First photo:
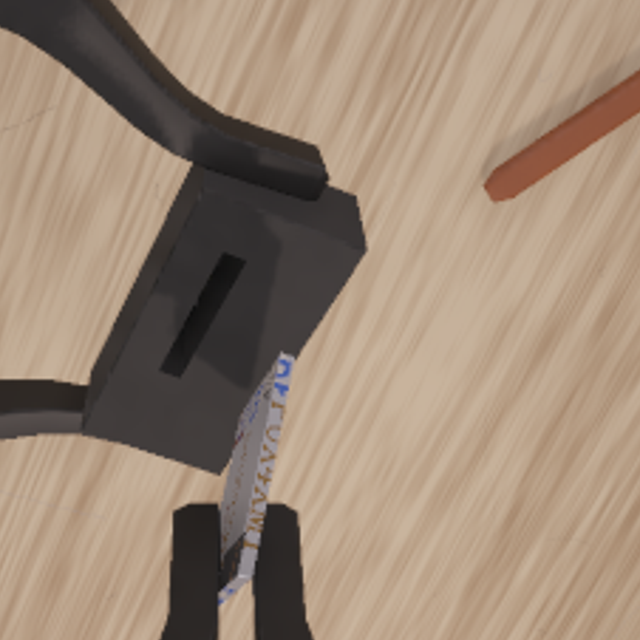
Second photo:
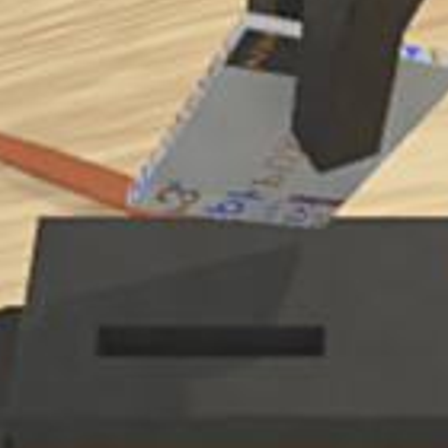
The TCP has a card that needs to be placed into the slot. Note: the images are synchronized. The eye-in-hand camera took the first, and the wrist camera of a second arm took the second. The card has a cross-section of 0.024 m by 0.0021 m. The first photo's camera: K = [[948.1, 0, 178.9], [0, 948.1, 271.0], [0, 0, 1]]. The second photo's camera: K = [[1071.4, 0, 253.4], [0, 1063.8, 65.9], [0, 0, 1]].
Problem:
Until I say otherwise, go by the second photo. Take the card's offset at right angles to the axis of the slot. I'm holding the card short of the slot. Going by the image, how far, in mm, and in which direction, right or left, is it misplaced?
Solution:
2.6 mm, right
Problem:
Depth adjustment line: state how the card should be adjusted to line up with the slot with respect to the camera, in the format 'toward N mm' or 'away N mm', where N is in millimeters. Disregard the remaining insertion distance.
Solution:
toward 11.8 mm
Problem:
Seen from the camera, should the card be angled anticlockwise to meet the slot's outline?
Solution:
No
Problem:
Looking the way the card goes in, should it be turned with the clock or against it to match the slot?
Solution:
With it
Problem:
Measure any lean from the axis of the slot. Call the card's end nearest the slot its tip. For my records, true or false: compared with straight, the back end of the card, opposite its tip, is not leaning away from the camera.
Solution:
True
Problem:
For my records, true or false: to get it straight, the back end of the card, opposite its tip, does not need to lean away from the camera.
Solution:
False
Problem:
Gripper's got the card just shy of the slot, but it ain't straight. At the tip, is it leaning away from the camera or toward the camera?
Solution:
Away
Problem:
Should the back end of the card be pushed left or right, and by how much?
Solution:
Left, 24°
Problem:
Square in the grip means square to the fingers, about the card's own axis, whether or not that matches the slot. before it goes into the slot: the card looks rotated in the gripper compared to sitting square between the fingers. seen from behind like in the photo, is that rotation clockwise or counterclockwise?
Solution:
clockwise
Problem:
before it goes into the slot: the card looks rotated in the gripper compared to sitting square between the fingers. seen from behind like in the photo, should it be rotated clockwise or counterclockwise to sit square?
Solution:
counterclockwise
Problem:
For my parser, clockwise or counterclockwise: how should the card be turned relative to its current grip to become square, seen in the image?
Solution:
counterclockwise
